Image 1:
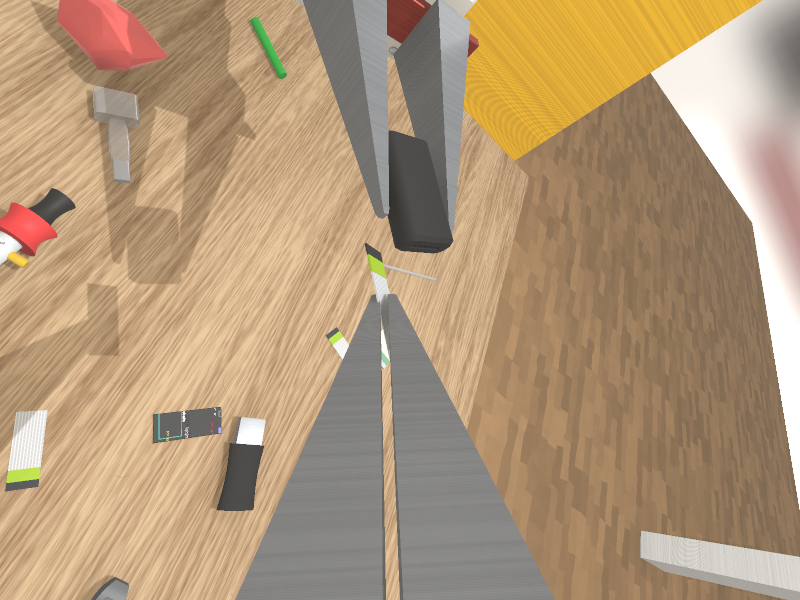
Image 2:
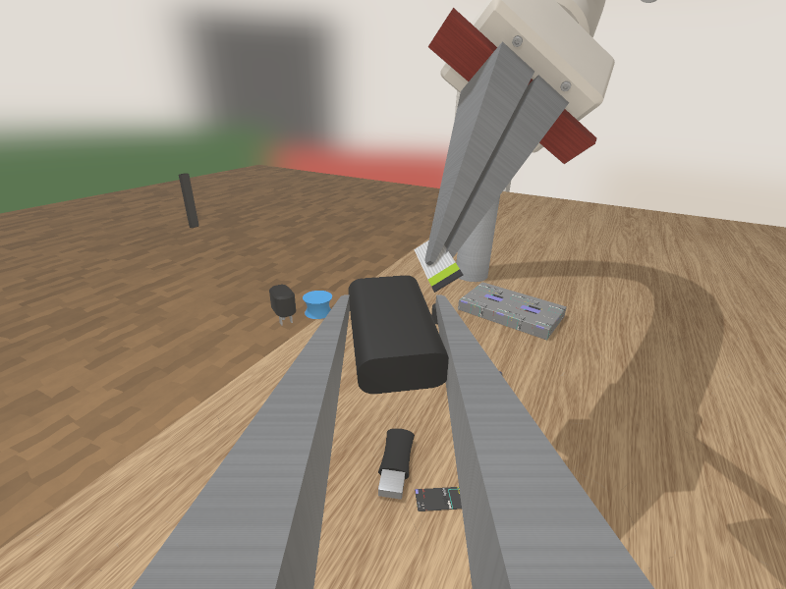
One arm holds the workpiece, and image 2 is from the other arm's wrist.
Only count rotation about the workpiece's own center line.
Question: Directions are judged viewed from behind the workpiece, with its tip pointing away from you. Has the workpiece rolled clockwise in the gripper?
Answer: no
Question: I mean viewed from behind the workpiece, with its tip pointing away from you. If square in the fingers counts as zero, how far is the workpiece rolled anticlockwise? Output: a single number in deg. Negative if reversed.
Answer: 21.7
